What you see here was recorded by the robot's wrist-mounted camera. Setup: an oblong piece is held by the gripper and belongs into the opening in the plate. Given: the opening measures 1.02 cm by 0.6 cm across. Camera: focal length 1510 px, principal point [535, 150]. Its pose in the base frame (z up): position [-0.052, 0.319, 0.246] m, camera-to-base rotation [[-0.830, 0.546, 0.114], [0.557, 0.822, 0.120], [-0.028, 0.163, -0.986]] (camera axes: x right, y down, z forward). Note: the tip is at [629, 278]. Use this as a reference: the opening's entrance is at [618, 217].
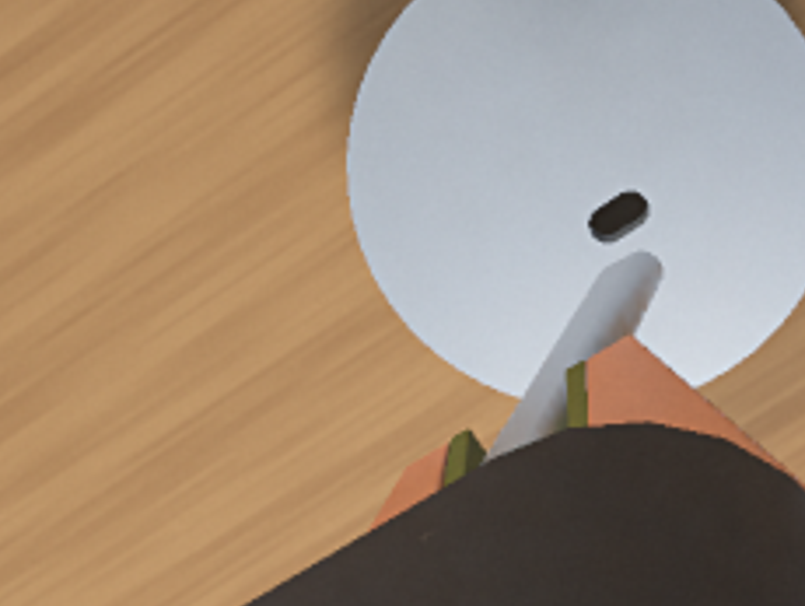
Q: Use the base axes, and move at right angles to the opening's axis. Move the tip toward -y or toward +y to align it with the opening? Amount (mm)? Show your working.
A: Move to the right ≈ -0.4 mm, along [-0.83, 0.56, 0.00]
Move toward the bottom of the picture ≈ -0.6 mm, along [0.56, 0.83, 0.00]
y: -0.4 × 0.56 + -0.6 × 0.83 = -0.7 mm
So: -y, 0.7 mm
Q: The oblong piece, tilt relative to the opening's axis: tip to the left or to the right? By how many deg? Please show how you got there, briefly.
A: Tip at [629, 278]
30 mm back along its center line: [582, 363]
If it were straight, that would be at [638, 344]
The difference has a component of 55.4 px to the left
At about 8.89 px/mm, that's 55.4 / 8.89 = 6.2 mm
Its tail end leans asin(6.2 / 30) = 12° that way, so its tip points to the right
So: Right, 12 degrees
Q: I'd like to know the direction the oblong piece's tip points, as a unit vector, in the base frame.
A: [-0.22, 0.05, -0.97]
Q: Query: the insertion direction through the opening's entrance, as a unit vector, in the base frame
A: [0.00, 0.00, -1.00]
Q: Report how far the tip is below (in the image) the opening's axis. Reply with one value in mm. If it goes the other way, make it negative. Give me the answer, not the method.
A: 0.6
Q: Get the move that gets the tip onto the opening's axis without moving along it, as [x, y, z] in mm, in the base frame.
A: [0.0, -0.7, 0.0]
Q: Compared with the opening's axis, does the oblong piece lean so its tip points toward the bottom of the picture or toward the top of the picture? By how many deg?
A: Up, 5 degrees
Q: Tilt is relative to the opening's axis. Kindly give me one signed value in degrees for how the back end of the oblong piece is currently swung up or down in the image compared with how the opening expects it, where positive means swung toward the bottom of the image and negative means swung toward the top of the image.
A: +5°
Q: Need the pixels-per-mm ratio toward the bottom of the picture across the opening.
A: 6.3
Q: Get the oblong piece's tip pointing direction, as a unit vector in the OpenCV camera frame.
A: [0.24, -0.24, 0.94]
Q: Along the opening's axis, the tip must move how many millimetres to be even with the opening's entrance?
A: Can't tell exactly when looking along the axis: probably 33 to 57 mm. A look from the side would settle it.
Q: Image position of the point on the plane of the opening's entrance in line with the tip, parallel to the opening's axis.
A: [621, 220]
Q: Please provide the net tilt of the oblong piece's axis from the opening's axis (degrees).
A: 13 degrees
